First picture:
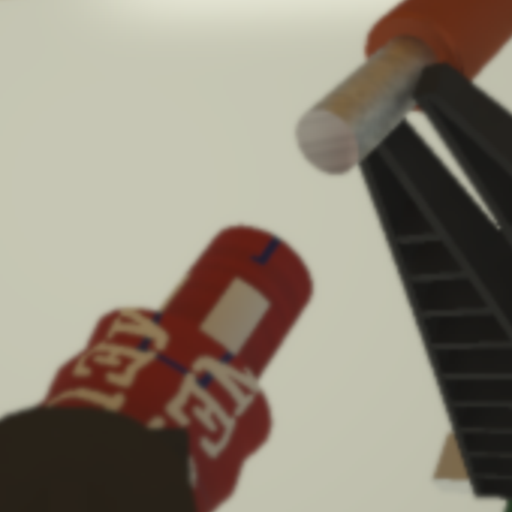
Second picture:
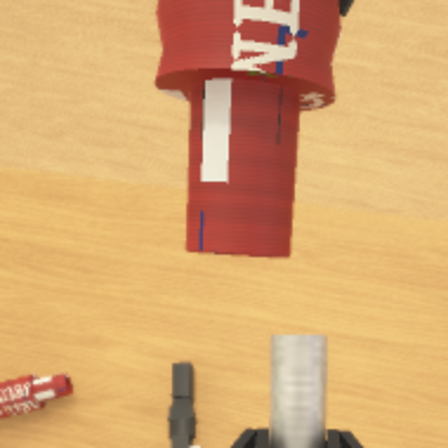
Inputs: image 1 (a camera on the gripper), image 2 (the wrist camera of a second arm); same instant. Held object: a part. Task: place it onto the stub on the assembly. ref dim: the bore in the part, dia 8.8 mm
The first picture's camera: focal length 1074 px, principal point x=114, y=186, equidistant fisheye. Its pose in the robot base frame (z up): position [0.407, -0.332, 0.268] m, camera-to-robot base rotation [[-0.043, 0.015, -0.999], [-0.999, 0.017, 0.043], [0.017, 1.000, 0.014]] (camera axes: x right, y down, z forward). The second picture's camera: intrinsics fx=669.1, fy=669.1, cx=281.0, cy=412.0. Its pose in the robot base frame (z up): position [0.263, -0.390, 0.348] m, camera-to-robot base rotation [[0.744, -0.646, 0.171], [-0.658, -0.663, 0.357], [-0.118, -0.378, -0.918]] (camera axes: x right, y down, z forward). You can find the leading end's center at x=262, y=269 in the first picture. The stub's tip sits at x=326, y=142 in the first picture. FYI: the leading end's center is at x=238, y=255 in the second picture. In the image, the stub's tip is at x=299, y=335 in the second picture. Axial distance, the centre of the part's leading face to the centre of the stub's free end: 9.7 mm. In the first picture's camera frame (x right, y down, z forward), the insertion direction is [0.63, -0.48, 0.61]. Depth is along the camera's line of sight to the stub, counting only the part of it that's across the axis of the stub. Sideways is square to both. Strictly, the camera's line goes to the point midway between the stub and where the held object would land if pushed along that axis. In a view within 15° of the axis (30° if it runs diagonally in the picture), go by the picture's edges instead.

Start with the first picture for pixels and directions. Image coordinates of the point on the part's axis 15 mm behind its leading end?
x=197, y=360

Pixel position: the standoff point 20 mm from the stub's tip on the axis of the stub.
x=225, y=234

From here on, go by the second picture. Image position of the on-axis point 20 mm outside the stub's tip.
x=302, y=190

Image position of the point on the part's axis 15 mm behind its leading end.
x=244, y=127

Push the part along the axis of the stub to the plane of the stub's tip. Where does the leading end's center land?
x=237, y=332

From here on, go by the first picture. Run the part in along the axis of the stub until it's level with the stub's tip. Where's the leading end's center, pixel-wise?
x=306, y=225

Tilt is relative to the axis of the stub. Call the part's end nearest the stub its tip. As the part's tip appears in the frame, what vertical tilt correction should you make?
Tip tilted down

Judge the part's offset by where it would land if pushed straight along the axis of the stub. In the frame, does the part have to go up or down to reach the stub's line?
It has to go up in the frame.

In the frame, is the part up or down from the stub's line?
It's down from the line in the frame.

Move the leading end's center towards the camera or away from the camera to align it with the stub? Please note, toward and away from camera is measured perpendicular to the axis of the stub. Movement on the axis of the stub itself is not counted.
Towards

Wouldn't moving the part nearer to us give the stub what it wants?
Yes

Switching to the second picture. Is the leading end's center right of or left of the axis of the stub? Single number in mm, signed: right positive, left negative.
-8

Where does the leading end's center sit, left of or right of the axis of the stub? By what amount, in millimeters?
8 mm left
